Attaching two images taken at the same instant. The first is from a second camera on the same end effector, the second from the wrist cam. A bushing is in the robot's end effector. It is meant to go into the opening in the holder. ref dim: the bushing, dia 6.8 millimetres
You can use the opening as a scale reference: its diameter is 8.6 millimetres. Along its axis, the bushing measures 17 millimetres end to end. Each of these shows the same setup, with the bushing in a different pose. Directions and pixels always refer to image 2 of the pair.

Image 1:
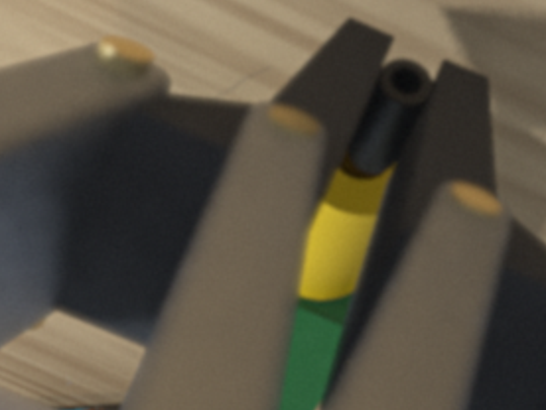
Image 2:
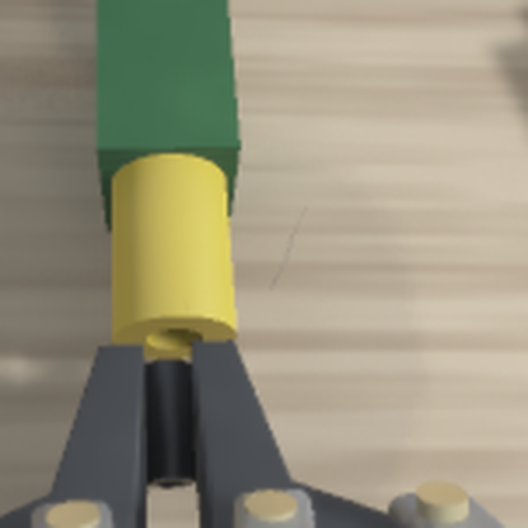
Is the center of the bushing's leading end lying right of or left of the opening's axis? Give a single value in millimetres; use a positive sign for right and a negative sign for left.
-1.3

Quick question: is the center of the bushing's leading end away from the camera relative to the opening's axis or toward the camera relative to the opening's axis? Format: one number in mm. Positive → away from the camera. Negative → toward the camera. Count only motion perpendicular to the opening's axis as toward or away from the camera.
-2.0
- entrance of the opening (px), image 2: (175, 339)
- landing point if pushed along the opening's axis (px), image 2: (166, 334)

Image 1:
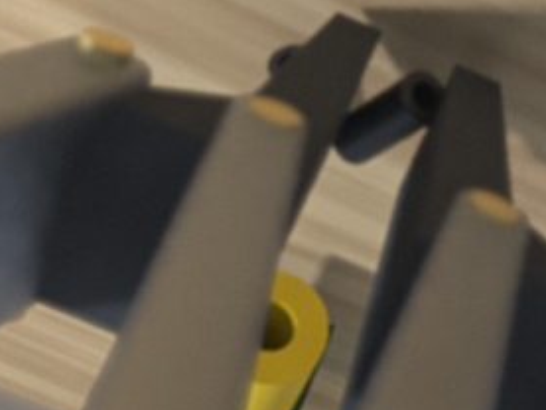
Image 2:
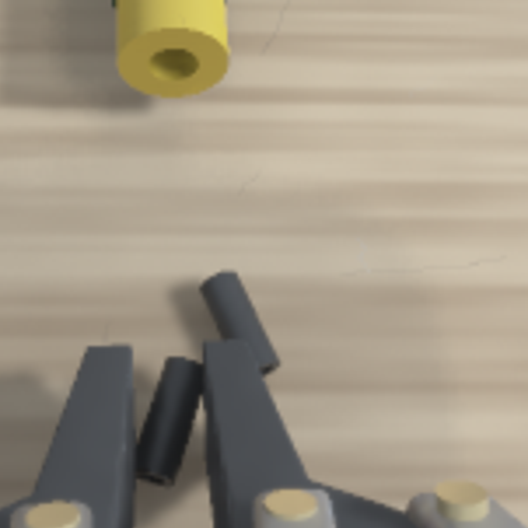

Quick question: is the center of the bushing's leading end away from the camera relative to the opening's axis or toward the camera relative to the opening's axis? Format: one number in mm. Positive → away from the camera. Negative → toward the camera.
5.0
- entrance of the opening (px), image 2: (173, 64)
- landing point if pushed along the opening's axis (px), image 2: (174, 82)

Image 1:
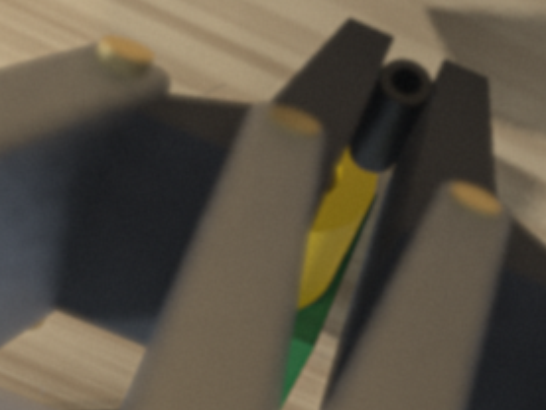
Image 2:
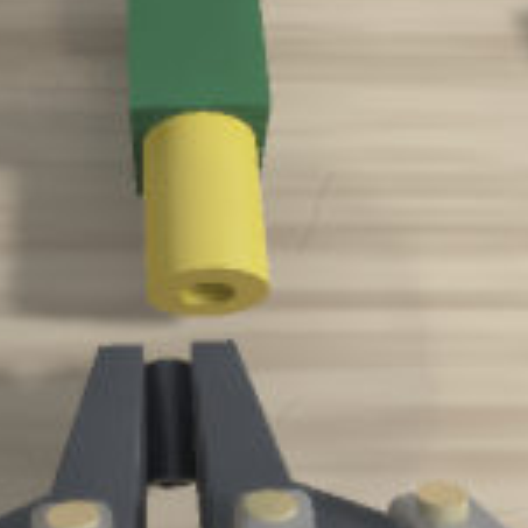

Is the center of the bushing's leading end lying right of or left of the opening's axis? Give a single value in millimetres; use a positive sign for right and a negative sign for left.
-6.6

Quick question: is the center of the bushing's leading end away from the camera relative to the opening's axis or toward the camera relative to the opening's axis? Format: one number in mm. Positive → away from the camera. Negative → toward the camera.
-0.5
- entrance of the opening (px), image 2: (208, 294)
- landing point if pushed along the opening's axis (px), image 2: (165, 294)

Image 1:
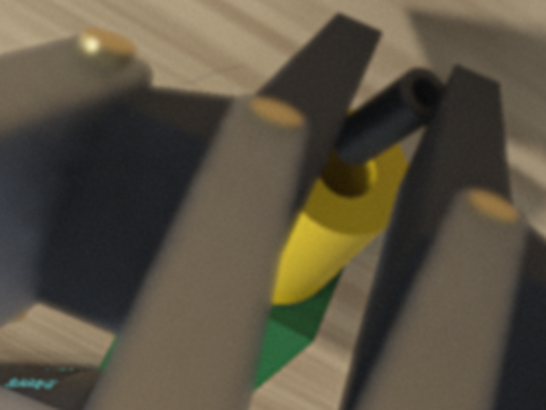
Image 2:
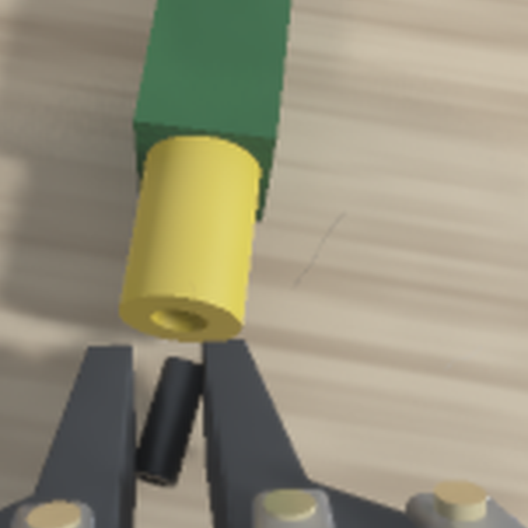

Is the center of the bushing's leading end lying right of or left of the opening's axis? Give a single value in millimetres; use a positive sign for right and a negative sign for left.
1.9

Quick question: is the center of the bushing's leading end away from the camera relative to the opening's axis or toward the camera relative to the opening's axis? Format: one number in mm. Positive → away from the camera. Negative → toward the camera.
-0.2
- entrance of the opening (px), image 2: (180, 320)
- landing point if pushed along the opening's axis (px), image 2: (192, 322)

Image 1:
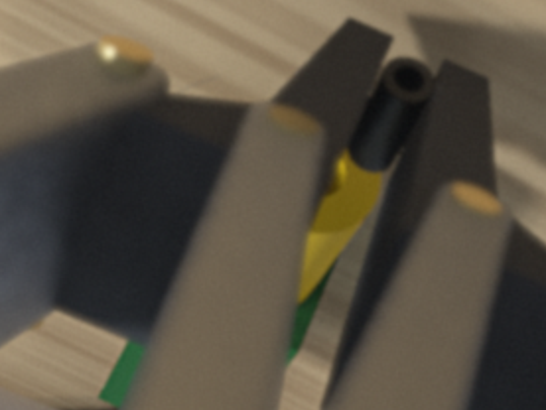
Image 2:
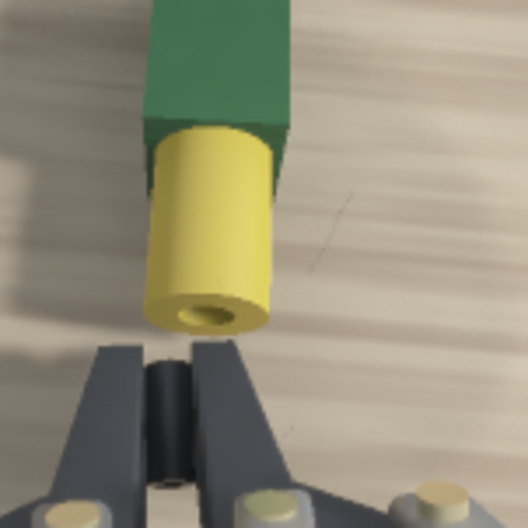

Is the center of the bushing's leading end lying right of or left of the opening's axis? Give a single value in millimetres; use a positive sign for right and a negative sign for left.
-5.2

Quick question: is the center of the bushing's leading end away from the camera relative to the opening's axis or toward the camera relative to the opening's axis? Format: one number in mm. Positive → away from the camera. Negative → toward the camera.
1.6
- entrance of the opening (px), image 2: (206, 316)
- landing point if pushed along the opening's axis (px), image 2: (172, 318)
